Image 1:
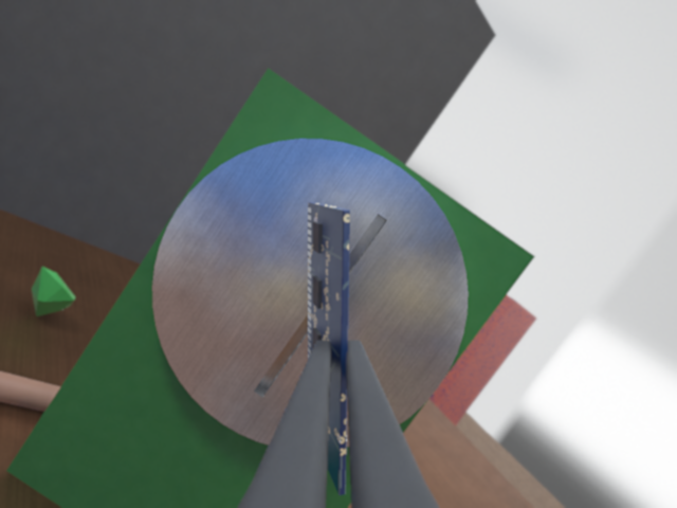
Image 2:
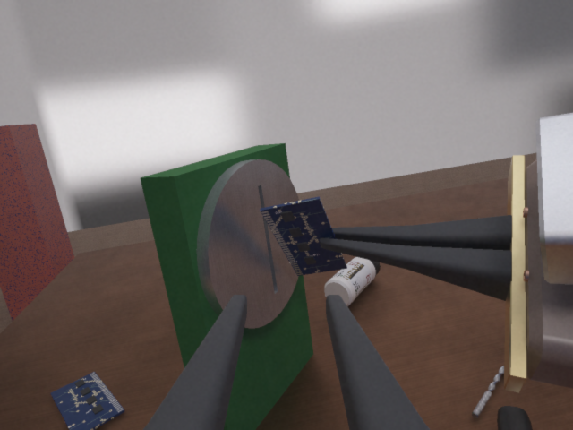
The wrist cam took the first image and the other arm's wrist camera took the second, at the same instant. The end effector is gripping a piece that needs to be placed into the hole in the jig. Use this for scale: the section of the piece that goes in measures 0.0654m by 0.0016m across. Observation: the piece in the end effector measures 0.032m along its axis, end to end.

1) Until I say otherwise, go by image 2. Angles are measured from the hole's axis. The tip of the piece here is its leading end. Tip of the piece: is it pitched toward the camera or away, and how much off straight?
Toward, 14°
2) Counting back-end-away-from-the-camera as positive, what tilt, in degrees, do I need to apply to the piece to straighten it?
-14 degrees
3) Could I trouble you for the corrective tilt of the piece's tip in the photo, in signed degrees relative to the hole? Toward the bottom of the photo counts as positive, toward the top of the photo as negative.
-13°
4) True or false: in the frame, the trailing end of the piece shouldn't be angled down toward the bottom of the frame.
False
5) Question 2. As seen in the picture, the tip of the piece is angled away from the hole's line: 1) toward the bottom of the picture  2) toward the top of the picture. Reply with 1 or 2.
1
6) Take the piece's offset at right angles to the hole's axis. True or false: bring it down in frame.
False
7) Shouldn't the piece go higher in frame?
Yes
